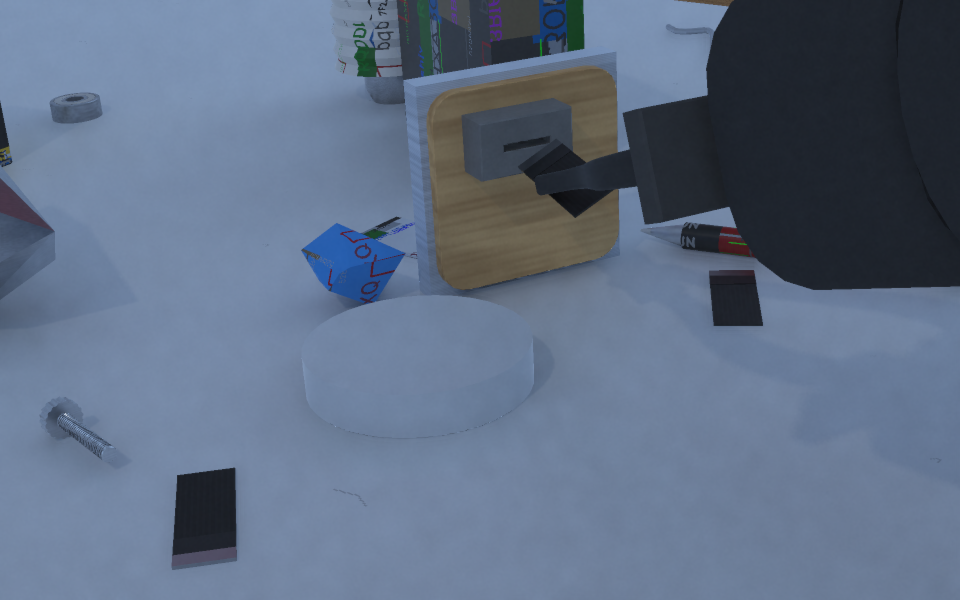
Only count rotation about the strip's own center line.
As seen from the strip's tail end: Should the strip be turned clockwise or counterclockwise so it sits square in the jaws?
clockwise
